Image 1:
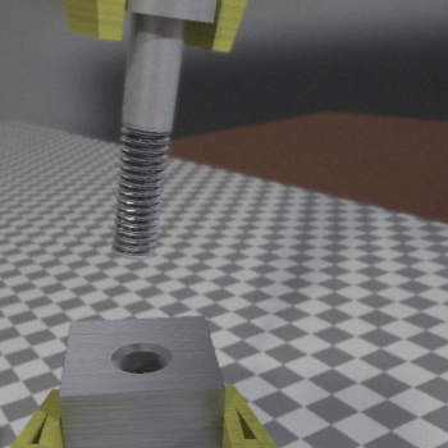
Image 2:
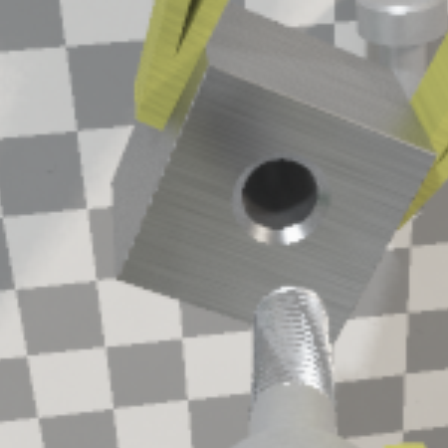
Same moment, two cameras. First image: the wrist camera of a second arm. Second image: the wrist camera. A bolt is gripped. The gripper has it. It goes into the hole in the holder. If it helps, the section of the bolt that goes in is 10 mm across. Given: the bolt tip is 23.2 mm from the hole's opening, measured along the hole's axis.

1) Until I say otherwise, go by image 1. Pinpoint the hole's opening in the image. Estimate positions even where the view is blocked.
(141, 357)

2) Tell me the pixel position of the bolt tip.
(132, 251)

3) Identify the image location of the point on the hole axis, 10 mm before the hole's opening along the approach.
(139, 318)

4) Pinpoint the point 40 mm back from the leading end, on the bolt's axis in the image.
(156, 36)

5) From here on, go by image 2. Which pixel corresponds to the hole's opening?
(281, 199)

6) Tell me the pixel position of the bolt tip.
(291, 319)

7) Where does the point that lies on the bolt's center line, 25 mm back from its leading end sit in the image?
(293, 416)

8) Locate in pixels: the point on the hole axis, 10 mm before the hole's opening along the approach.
(290, 232)

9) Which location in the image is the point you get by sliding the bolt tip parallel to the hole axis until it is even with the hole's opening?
(270, 235)

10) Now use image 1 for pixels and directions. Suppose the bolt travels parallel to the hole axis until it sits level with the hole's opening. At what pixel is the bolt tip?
(137, 345)

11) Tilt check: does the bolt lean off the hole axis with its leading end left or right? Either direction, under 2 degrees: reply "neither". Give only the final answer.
Left

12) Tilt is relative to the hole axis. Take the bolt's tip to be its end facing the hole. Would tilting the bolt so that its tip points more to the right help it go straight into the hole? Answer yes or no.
yes

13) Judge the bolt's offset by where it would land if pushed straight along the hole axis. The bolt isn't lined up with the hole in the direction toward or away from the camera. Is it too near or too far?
Too far

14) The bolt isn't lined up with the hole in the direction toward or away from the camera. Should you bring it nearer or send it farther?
Nearer

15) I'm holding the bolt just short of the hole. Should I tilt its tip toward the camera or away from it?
Toward the camera.

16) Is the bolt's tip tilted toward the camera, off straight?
No.

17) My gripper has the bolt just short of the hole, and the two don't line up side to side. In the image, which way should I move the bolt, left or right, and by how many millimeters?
Right, 0.9 mm

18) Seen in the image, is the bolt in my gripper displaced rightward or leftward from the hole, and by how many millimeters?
Leftward, 0.9 mm

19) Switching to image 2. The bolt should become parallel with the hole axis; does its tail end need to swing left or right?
Right

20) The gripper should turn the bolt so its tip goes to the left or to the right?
So the tip goes to the left.
